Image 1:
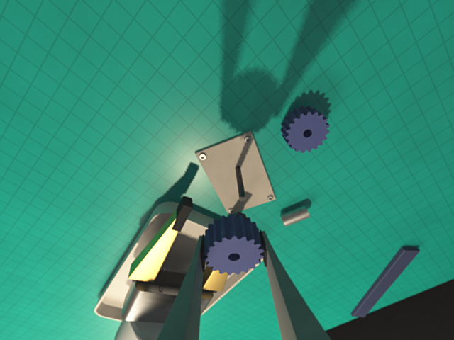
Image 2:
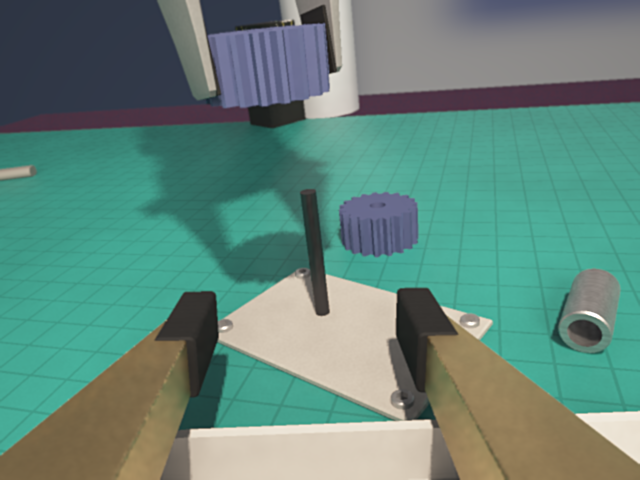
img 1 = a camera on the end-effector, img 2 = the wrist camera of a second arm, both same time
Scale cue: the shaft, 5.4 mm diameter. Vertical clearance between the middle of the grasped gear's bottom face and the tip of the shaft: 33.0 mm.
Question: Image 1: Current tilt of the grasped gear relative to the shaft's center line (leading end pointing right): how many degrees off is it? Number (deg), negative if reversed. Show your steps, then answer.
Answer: Leading end at (231, 234)
10 mm back along its center line: (233, 246)
If it were straight, that would be at (232, 246)
The difference has a component of 0.2 px right
At about 1.6 px/mm, that's 0.2 / 1.6 = 0.1 mm
Its tail end leans asin(0.1 / 10) = 1° that way, so its leading end points left
Final answer: -1

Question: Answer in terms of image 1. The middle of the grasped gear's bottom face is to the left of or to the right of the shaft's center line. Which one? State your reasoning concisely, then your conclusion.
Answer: Leading end at (231, 234), shaft at (242, 198)
Gap along the axis ≈ 33.0 mm
Pushed straight on, it lands at (229, 201)
Its miss has a component of 13.4 px left
Scale that way ≈ 1.27 px/mm
Offset = 13.4 / 1.27 = 10.6 mm
Final answer: Left

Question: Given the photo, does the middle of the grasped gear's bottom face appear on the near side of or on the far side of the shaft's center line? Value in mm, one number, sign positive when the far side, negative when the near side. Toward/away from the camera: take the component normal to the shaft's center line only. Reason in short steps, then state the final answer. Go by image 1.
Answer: Image 1: leading end at (231, 234), shaft at (242, 198)
Image 2: leading end at (268, 95), shaft at (308, 191)
Let g be the gap along the axis, d the offset away from image 1's camera, and s the offset to the right in image 1
s ≈ -10.6 mm
In image 1 it looks 22.0 mm out along the axis: 0.64 g + 0.77 d + 0.04 s = 22.0
In image 2 it looks 28.9 mm out along the axis: 0.95 g - 0.27 d + 0.17 s = 28.9
Solving: g = 32.8 mm, d = 1.8 mm
Final answer: +1.8

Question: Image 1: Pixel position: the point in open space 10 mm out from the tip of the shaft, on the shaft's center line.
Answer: (243, 207)

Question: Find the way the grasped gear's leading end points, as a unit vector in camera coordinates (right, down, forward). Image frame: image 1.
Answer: [-0.05, -0.53, 0.85]

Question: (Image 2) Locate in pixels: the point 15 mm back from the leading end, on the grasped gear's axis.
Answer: (261, 40)

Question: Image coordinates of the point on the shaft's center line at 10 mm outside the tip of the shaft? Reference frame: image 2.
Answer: (304, 162)

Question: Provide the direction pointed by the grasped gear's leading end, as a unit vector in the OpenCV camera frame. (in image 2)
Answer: [0.09, 0.91, 0.40]

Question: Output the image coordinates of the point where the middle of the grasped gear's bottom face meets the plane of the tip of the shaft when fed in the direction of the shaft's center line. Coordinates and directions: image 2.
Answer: (283, 201)
